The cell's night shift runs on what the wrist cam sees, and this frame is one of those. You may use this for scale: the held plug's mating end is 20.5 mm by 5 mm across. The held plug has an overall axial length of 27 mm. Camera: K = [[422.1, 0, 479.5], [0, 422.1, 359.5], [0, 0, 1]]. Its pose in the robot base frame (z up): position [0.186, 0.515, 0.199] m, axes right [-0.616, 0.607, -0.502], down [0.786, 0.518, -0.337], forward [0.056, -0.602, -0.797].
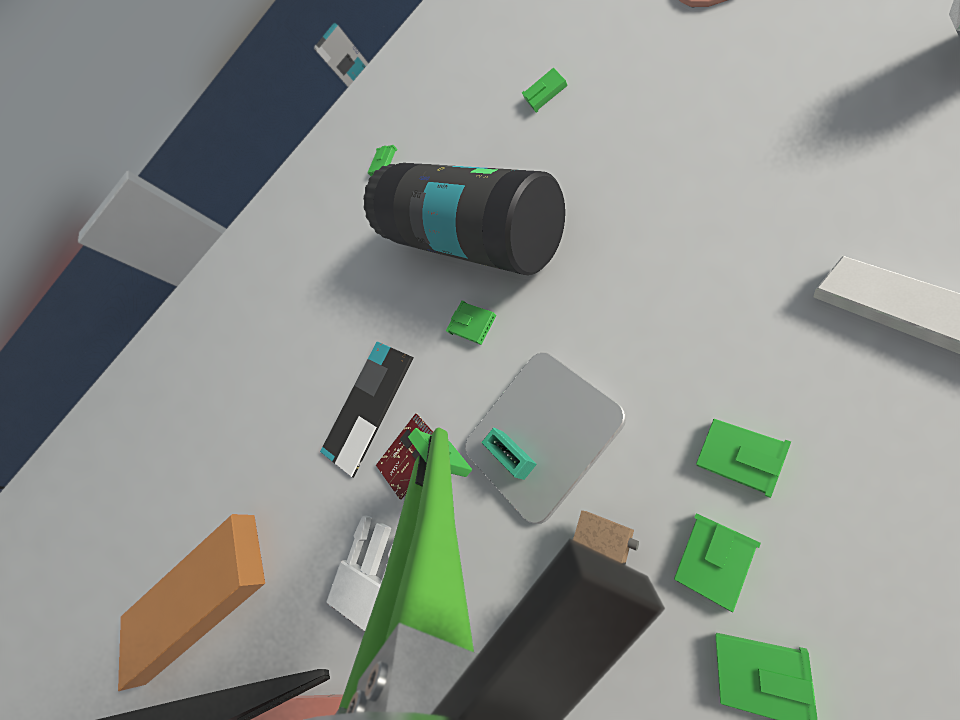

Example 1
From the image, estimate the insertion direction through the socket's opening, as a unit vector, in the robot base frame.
[0.00, 0.00, -1.00]
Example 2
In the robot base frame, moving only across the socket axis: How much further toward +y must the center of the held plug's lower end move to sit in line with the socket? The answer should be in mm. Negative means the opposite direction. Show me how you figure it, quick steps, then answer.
Move toward the bottom of the picture ≈ -9.8 mm, along [0.90, 0.43, 0.00]
Move away from the viewer ≈ -17.1 mm, along [0.43, -0.90, 0.00]
y: -9.8 × 0.43 + -17.1 × -0.9 = 11.2 mm
So: 11.2
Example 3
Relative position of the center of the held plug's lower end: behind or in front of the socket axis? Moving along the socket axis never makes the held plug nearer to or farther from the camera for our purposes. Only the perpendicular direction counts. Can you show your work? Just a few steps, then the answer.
Leading end at (457,458), socket at (503,451)
Gap along the axis ≈ 10.4 mm
Pushed straight in, it lands at (468,461)
Its miss has a component of 29.8 px away from the viewer
Scale that way ≈ 1.74 px/mm
Offset = 29.8 / 1.74 = 17.1 mm
So: behind
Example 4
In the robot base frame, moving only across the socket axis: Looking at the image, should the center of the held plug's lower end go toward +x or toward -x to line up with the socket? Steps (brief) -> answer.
Move toward the bottom of the picture ≈ -9.8 mm, along [0.90, 0.43, 0.00]
Move away from the viewer ≈ -17.1 mm, along [0.43, -0.90, 0.00]
x: -9.8 × 0.9 + -17.1 × 0.43 = -16.2 mm
So: -x
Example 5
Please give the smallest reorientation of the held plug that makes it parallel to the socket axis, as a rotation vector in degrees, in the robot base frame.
[-1, 0, 0]
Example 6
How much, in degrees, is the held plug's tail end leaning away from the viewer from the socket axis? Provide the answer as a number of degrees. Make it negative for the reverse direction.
1
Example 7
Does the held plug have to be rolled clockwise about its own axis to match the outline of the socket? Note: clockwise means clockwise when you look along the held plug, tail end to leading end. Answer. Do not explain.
no
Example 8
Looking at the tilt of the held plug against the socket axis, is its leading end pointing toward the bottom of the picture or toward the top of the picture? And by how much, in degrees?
0 degrees
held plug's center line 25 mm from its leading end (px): (425,449)
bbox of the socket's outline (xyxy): [486, 433, 520, 469]
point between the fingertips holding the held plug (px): (431,446)
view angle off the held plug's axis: 35 degrees
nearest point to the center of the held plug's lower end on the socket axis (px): (492,447)
